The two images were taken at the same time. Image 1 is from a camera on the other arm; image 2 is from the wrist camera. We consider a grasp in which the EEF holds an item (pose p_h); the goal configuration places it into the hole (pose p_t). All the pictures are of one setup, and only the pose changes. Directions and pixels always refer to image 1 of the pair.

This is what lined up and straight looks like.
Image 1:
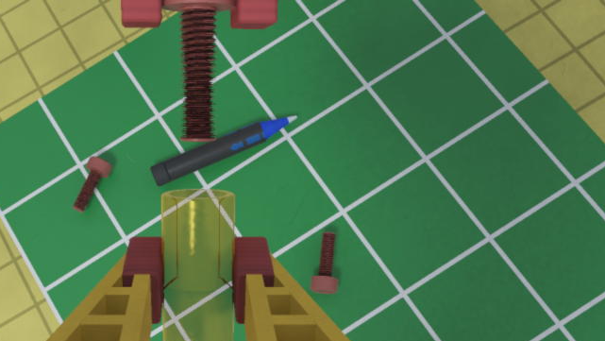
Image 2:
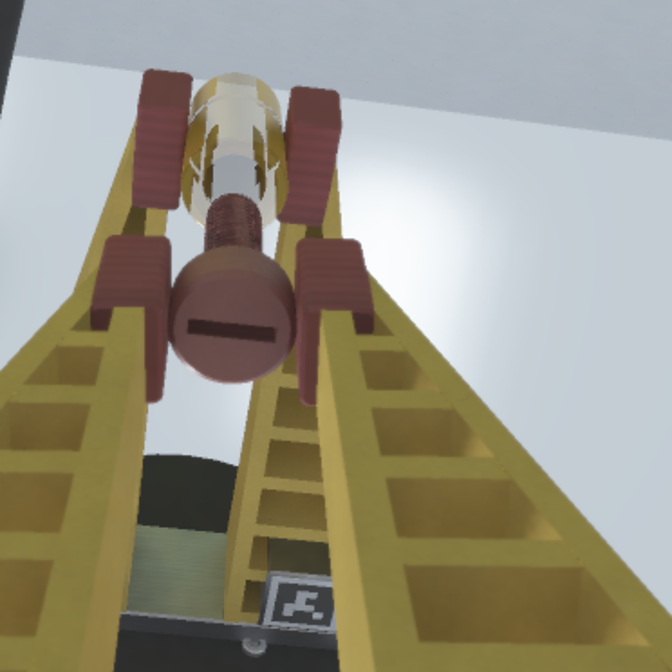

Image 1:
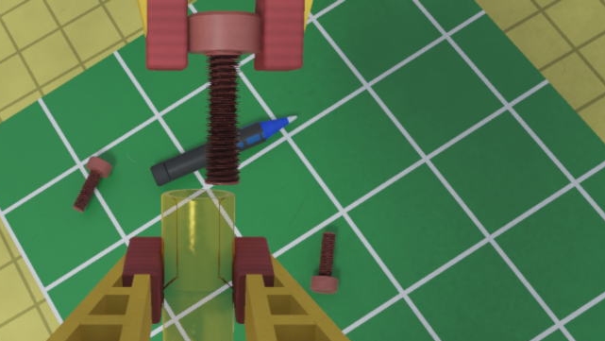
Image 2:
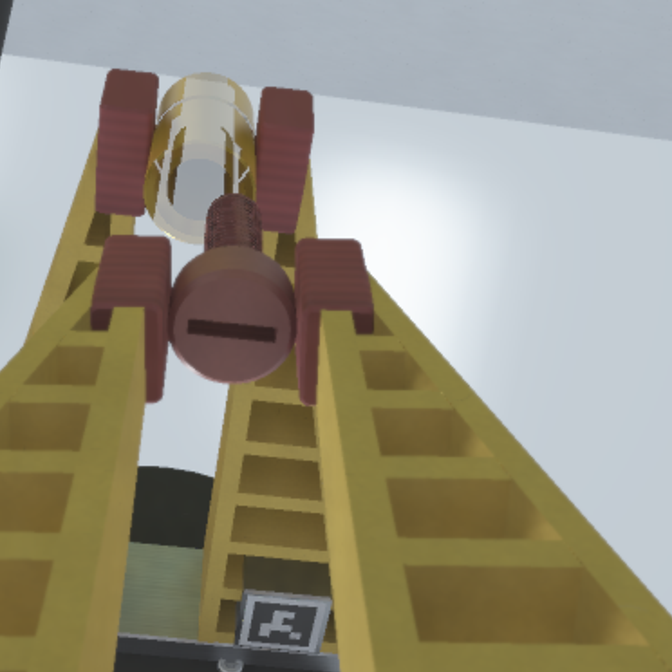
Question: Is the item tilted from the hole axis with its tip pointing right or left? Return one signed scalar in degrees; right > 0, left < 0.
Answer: 0
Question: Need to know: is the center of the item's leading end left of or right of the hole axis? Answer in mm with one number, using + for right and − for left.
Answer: 5
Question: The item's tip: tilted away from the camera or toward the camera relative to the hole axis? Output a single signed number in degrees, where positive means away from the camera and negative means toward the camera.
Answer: 0

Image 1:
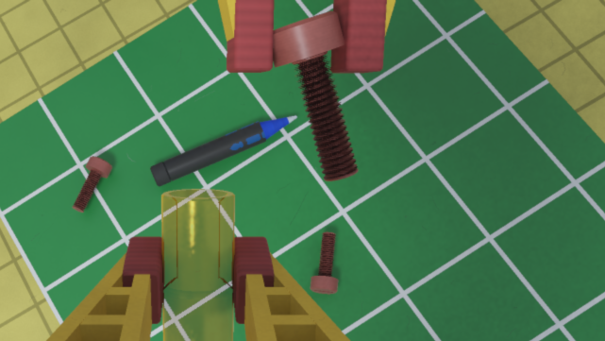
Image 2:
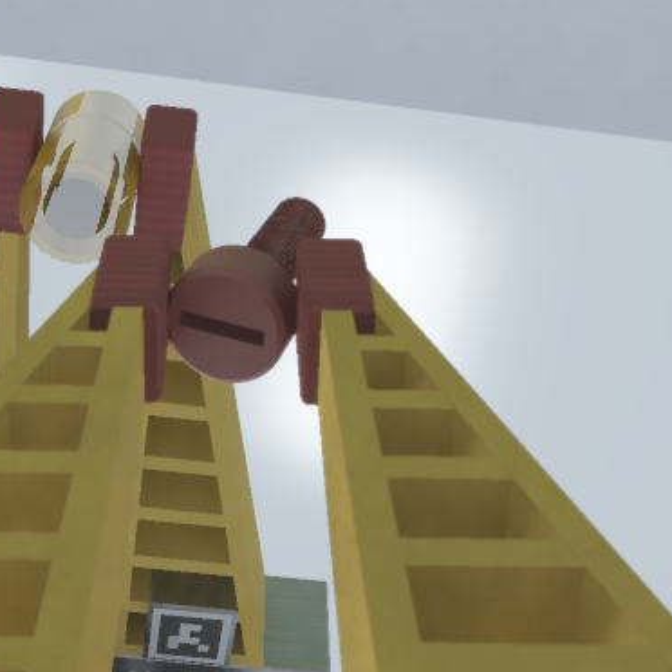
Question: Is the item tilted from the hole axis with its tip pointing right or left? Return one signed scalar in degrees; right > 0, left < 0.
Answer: 18
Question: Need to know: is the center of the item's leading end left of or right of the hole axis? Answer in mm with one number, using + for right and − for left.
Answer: 31
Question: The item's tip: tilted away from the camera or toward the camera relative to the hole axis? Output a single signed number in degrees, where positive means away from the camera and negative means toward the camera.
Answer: 4

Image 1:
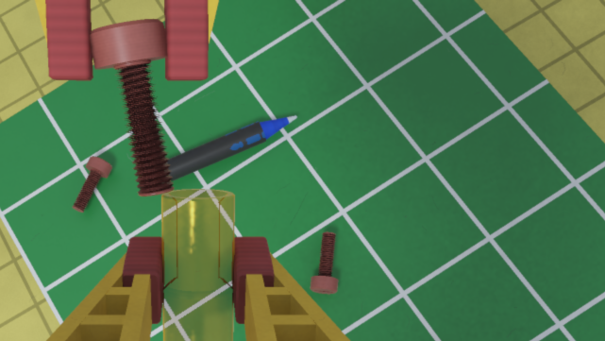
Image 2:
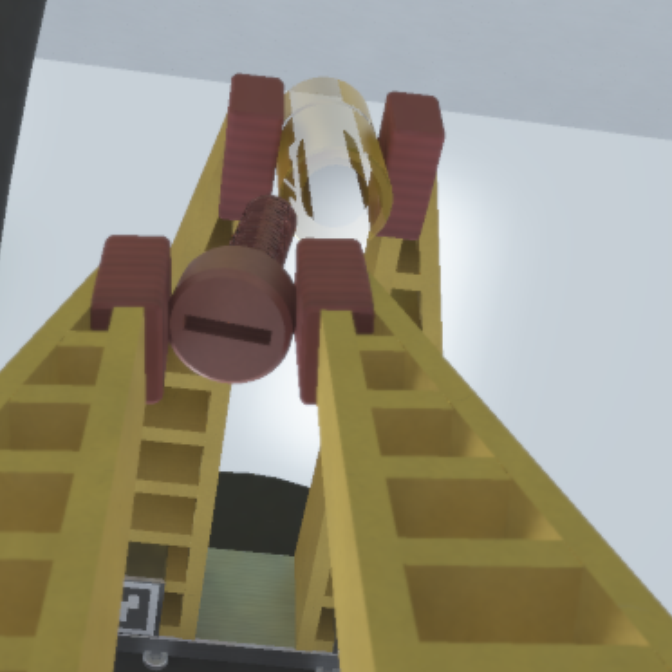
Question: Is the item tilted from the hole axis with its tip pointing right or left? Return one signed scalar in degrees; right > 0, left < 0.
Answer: 10
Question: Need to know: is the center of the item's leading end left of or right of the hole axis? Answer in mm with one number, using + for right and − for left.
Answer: -9
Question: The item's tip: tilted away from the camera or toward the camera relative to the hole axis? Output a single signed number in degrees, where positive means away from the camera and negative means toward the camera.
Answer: 1

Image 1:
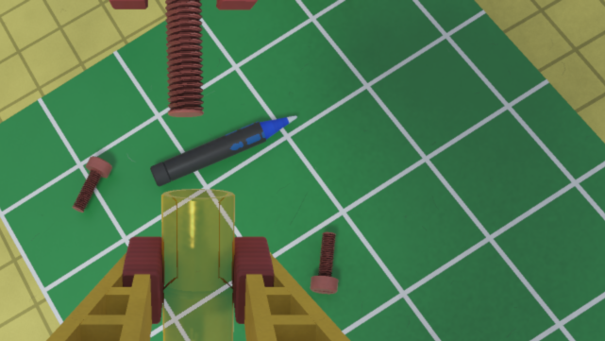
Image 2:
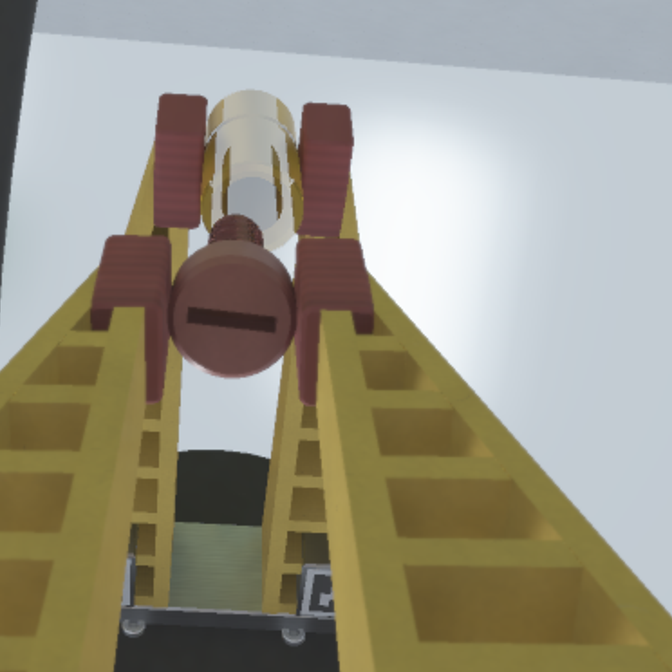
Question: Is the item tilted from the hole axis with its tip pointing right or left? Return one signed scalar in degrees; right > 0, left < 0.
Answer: 1
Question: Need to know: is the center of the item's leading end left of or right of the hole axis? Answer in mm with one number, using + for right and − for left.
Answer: -3
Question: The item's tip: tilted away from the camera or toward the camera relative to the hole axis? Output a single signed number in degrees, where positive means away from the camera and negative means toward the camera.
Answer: -9
